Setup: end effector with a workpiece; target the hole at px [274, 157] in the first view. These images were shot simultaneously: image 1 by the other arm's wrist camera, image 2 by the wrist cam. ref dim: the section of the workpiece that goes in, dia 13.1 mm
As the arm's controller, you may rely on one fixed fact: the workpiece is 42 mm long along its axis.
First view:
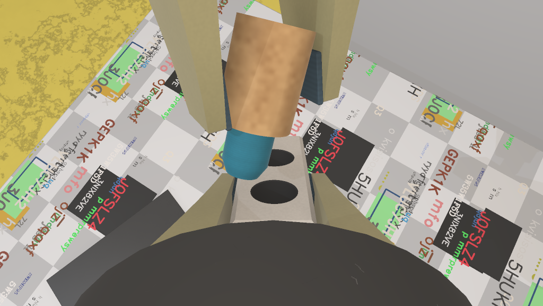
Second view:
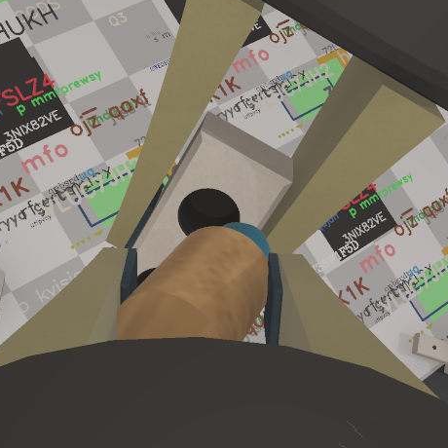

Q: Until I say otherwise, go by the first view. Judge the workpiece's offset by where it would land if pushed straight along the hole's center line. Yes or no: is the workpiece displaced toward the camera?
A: Yes
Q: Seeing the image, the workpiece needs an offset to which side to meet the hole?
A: The right
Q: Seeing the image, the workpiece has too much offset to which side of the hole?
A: The left
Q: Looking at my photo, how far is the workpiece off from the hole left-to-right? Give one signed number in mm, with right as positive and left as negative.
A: -10.0 mm
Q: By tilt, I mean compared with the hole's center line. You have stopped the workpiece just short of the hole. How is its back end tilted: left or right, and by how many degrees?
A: Right, 13.6°
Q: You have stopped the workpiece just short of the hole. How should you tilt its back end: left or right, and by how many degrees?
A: Left, 13.6°
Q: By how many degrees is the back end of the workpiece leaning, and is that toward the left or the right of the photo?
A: 13.6°, toward the right.
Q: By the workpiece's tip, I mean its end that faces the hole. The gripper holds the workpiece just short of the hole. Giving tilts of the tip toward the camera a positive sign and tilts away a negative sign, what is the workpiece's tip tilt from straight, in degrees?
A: +6.4°
